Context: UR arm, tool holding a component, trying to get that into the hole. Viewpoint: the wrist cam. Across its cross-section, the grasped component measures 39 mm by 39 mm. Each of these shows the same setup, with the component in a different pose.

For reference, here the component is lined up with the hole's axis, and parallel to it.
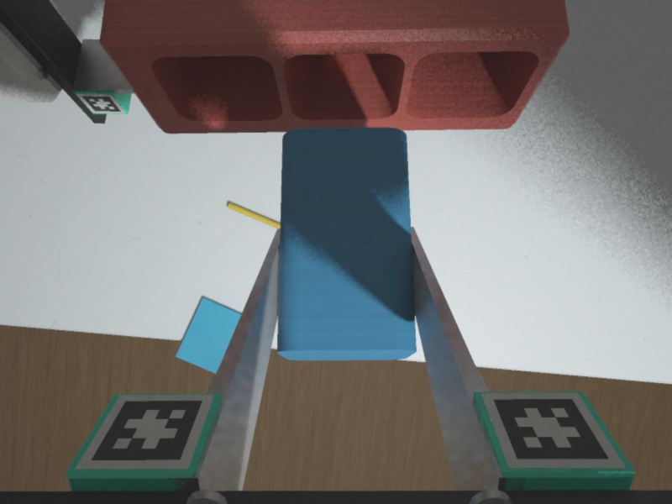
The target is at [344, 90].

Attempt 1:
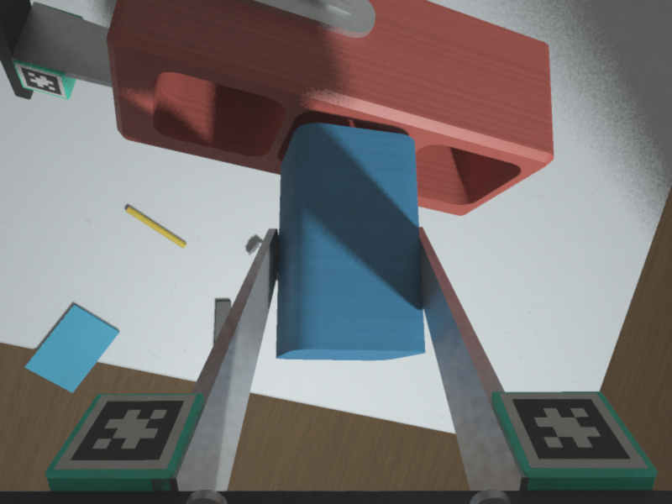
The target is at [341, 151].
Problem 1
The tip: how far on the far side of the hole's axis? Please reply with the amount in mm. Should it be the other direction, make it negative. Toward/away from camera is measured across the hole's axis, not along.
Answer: -4.7

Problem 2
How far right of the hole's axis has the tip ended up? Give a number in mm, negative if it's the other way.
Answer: 1.3

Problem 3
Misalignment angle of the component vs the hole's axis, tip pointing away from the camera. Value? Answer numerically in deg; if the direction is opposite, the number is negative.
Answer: -2

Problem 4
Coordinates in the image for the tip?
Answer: [344, 156]

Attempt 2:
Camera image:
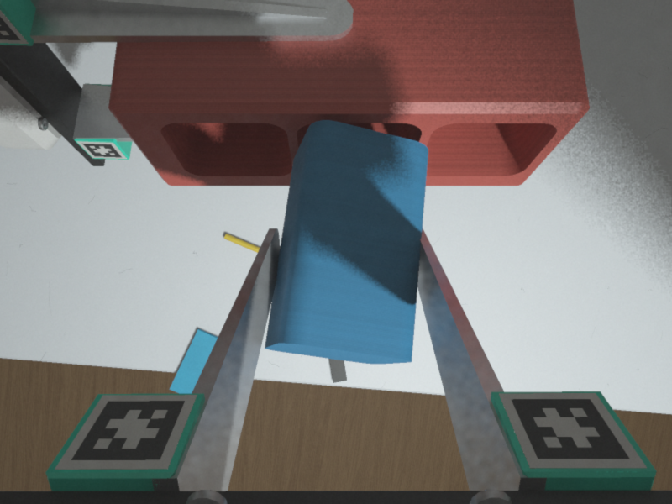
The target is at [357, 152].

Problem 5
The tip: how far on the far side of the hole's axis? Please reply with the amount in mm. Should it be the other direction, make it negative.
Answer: -2.8

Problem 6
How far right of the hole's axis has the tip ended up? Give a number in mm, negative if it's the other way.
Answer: 0.0

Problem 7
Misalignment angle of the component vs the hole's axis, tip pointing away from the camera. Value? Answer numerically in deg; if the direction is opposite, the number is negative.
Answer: 0

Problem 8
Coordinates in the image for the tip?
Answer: [357, 156]

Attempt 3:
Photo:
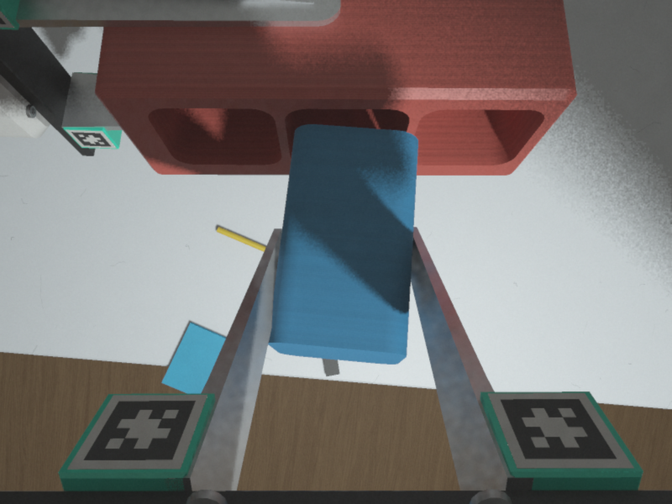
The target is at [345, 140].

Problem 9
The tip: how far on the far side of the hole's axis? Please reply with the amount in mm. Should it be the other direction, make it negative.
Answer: -0.8

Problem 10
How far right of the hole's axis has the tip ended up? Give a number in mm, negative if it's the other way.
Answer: 3.1

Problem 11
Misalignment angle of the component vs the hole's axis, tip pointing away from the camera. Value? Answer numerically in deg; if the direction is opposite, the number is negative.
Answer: 1

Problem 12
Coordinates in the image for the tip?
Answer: [355, 157]

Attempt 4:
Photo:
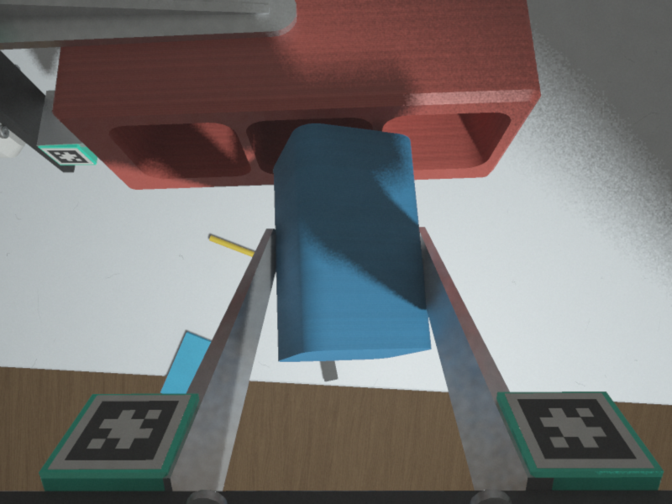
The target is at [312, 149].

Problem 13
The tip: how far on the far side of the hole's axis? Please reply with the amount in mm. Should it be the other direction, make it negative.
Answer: -0.1

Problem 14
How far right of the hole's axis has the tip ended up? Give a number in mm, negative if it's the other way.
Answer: 9.0

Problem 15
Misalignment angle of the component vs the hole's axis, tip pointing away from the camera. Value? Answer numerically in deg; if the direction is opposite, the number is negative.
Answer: 0

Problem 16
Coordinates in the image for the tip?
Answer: [339, 156]

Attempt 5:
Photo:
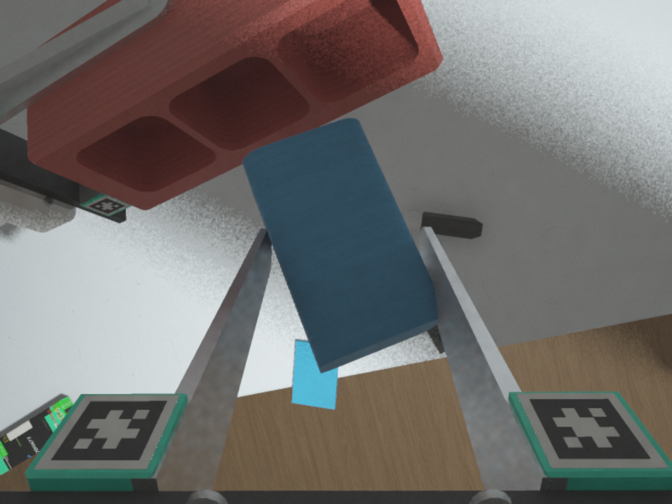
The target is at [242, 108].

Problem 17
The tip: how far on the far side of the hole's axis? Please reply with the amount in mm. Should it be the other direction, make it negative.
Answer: -0.9

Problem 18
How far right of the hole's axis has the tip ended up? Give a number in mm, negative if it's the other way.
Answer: 16.5

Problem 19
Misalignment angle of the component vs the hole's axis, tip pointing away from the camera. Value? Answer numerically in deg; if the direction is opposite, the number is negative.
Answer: -5

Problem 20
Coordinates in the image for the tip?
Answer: [303, 162]

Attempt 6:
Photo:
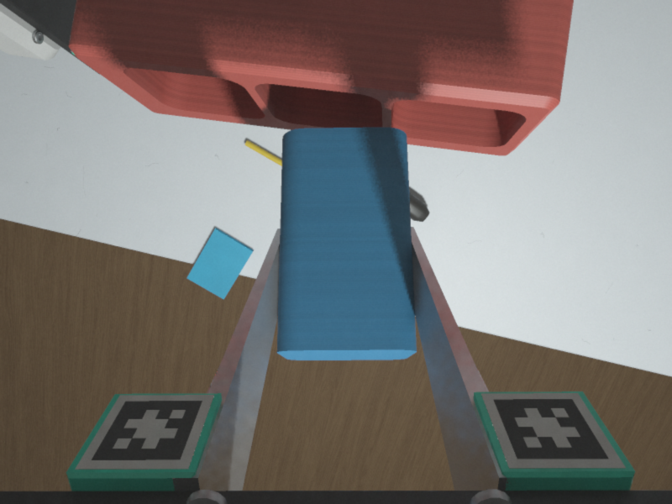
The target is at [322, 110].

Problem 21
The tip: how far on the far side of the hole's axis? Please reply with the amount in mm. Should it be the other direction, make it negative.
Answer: 2.0

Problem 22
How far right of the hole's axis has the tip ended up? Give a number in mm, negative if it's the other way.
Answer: 9.5

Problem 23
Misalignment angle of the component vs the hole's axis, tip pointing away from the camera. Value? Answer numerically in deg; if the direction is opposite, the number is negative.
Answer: 14

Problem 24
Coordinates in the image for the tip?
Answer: [344, 156]

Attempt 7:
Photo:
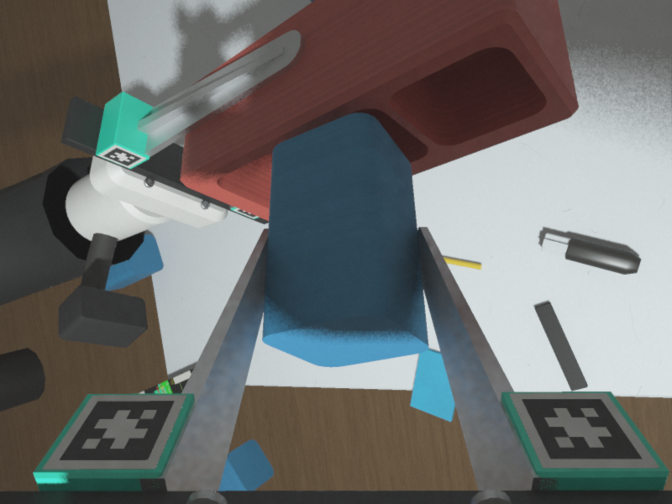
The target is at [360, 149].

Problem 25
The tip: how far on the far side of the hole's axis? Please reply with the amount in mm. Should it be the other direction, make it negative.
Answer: -7.3

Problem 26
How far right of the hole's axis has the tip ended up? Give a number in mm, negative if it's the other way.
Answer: -6.2

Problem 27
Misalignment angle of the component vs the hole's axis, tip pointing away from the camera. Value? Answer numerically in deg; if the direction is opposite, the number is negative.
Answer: 7

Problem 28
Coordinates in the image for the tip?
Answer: [343, 161]
